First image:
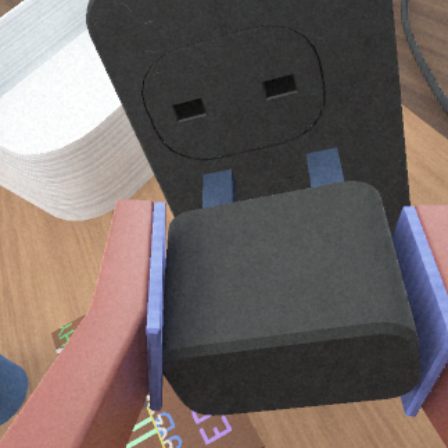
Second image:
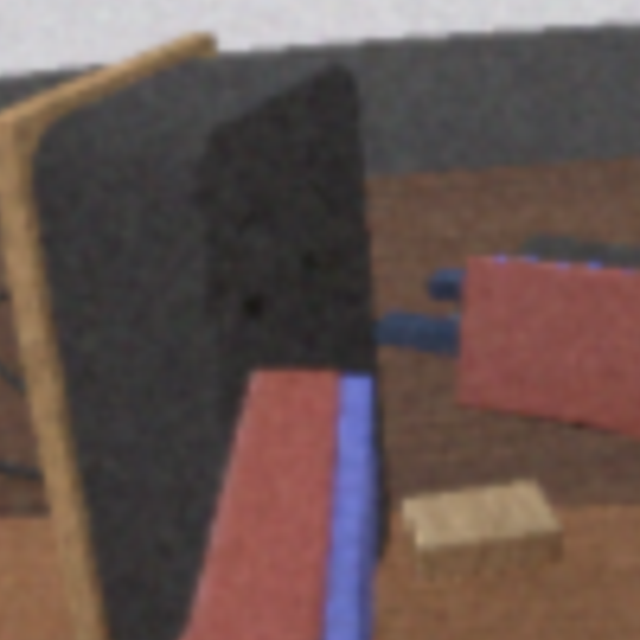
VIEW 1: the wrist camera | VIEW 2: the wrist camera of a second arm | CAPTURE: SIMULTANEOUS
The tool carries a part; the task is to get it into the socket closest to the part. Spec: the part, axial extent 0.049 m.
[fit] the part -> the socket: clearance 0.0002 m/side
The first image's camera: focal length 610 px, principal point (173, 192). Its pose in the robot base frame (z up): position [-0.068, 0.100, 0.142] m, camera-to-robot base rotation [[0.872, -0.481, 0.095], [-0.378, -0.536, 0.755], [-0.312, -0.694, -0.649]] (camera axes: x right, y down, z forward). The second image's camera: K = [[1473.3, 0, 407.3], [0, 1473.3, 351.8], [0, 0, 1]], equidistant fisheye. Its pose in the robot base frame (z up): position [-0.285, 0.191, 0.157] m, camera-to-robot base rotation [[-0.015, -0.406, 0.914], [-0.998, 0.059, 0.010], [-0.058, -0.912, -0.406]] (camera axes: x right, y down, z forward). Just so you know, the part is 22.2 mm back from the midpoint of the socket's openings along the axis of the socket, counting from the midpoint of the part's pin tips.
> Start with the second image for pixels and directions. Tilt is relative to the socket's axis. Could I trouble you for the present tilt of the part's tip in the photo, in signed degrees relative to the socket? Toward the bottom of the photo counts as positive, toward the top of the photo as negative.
-1.8°

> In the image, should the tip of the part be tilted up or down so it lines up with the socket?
down

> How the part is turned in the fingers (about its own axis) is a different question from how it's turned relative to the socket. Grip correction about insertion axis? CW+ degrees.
+18.5°

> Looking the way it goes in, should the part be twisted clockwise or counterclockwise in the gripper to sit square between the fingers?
It should be twisted clockwise in the gripper.

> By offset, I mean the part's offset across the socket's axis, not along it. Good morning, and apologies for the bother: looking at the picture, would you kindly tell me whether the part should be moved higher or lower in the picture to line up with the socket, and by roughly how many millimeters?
Higher, by 1 mm

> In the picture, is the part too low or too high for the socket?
It's too low in the picture.

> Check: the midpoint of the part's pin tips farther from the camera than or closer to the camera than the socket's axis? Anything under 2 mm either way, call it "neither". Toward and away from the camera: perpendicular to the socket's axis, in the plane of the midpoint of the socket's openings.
Farther

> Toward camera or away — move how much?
7 mm toward the camera.

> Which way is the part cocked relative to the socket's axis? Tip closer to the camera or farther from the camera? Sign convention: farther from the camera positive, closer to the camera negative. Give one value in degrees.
1.5
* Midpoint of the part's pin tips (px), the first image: (270, 166)
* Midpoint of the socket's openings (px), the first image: (234, 99)
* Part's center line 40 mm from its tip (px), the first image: (285, 331)
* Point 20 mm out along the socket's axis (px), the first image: (238, 153)
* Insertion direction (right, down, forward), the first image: [0.02, -0.69, 0.73]
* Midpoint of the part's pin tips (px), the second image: (407, 303)
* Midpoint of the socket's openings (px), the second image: (284, 284)
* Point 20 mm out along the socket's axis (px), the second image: (382, 295)
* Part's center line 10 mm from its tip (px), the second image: (457, 311)
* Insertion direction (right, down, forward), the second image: [-0.91, -0.12, 0.39]
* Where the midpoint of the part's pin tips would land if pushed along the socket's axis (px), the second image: (300, 291)
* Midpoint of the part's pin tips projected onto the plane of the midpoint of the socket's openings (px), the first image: (261, 105)
